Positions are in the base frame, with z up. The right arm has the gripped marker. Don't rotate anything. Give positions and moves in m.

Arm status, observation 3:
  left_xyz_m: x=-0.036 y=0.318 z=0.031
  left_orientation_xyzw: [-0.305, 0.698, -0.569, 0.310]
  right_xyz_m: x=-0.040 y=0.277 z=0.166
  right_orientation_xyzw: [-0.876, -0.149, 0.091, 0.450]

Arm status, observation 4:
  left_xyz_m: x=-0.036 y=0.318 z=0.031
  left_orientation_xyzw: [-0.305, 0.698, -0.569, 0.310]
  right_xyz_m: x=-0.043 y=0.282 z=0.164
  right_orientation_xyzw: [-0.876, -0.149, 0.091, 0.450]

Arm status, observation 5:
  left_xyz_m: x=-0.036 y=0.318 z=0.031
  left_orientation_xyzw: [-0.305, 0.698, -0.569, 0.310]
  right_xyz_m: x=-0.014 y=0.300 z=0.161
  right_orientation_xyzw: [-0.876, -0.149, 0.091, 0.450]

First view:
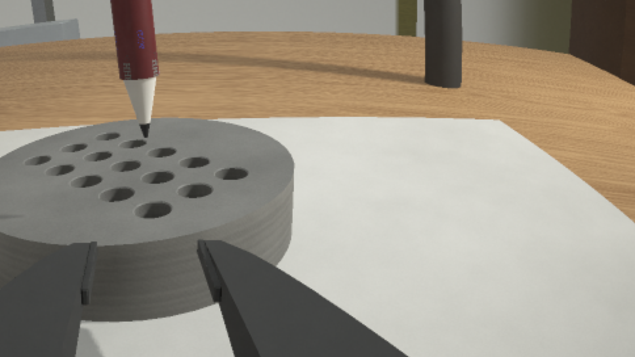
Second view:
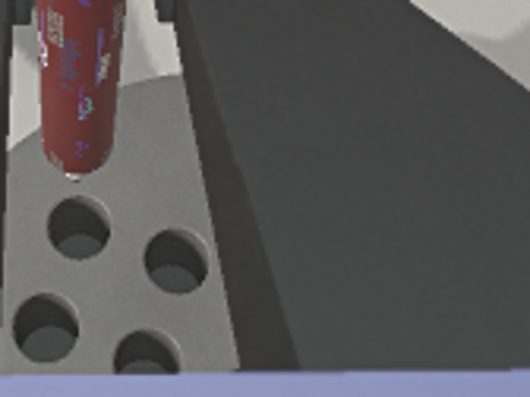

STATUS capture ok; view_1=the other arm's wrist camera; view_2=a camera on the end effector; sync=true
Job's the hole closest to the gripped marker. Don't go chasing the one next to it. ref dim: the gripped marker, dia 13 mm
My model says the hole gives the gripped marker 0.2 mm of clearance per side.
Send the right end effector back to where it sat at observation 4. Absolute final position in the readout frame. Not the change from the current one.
x=-0.043 y=0.282 z=0.164
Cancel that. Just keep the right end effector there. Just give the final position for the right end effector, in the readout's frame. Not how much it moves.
x=-0.014 y=0.300 z=0.161
